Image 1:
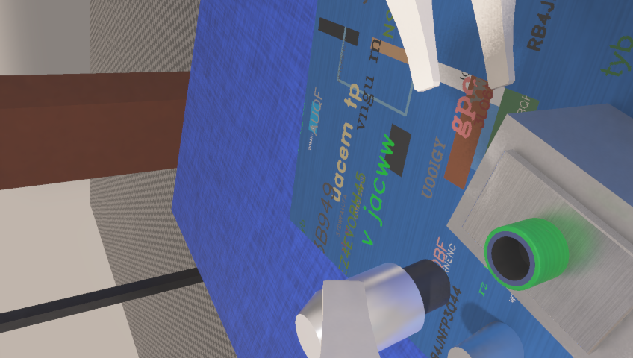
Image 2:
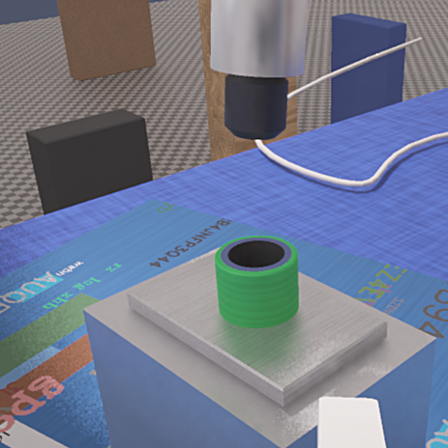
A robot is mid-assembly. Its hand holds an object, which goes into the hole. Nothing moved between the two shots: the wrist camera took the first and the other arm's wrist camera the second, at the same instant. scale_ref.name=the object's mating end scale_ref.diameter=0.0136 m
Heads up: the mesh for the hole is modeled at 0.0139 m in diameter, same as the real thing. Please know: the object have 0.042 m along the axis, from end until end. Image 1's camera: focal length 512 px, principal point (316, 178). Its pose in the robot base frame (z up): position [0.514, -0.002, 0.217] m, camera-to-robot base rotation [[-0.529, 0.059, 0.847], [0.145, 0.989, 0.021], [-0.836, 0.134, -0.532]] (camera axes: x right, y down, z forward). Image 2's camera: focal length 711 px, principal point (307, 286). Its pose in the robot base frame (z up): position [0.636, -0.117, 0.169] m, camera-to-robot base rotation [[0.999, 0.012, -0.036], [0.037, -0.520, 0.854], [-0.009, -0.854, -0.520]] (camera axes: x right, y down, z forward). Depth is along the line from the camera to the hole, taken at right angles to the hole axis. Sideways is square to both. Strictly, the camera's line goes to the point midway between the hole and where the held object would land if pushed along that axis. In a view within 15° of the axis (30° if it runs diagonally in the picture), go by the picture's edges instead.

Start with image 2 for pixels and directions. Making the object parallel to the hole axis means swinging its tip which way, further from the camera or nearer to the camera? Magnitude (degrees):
6° further
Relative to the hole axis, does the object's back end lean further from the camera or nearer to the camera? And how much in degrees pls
6° further
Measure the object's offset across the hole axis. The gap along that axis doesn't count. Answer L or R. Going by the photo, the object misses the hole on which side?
R
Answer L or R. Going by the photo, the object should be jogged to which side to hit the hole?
L
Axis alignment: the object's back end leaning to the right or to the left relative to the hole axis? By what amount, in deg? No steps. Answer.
5° right
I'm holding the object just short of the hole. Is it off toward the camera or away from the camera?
It's off toward the camera.
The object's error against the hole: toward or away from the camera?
Toward
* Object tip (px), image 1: (438, 279)
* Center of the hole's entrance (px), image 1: (509, 258)
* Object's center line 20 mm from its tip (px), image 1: (381, 305)
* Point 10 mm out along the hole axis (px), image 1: (488, 265)
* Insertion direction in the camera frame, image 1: [0.84, -0.13, 0.53]
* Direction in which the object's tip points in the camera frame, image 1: [0.85, -0.25, 0.46]
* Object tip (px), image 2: (254, 134)
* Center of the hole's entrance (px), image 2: (256, 253)
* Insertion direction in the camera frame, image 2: [0.01, 0.85, 0.52]
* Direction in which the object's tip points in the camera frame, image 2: [-0.07, 0.90, 0.42]
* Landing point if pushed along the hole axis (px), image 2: (260, 254)
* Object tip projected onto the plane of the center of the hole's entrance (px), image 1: (506, 256)
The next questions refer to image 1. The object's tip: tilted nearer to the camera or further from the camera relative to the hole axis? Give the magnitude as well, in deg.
6° nearer
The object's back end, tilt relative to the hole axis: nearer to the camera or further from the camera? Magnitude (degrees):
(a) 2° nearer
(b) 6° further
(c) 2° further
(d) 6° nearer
b
